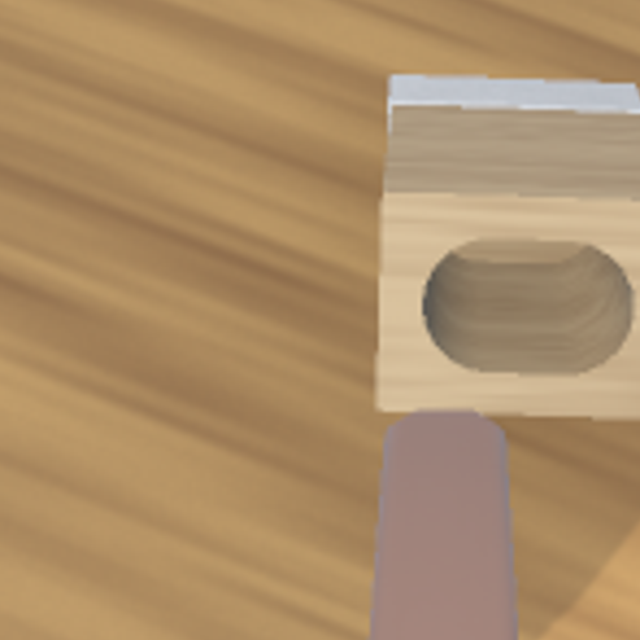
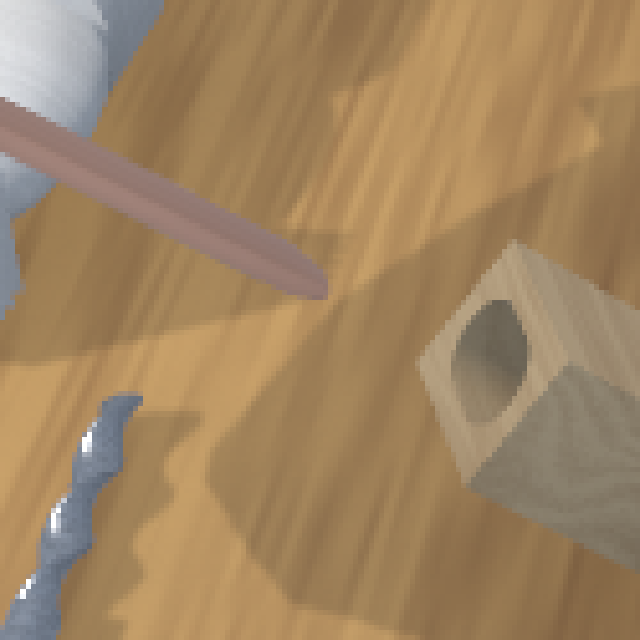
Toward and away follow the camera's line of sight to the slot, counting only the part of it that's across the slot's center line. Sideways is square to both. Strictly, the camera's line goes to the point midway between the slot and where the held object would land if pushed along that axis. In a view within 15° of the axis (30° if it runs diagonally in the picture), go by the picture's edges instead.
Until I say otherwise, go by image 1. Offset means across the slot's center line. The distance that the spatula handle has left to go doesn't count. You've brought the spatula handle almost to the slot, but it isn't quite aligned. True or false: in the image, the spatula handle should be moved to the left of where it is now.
False

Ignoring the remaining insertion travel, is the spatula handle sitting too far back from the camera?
Yes.

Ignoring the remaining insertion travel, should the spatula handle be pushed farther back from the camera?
No.
